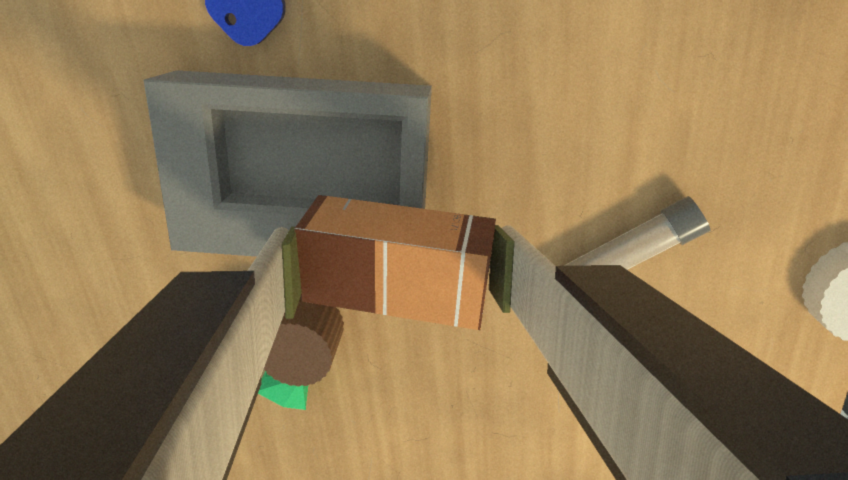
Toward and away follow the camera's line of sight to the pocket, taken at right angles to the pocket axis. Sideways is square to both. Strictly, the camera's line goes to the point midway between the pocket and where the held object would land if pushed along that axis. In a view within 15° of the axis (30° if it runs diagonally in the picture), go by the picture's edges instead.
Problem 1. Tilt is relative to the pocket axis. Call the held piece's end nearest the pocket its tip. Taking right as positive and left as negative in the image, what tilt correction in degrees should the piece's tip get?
-2°
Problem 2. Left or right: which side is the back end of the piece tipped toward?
Left
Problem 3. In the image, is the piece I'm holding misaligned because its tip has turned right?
Yes
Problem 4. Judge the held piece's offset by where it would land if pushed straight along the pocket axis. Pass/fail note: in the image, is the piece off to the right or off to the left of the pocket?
Off to the right
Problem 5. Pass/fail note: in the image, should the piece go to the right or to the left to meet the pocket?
To the left
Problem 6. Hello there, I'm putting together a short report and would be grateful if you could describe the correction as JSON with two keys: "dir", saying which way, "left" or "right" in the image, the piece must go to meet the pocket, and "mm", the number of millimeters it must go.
{"dir": "left", "mm": 40.6}
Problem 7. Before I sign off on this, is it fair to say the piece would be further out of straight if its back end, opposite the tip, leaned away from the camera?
Yes
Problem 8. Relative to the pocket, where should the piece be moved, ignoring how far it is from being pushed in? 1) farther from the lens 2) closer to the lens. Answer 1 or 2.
2
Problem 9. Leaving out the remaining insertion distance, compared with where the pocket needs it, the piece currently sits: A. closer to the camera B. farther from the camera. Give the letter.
B
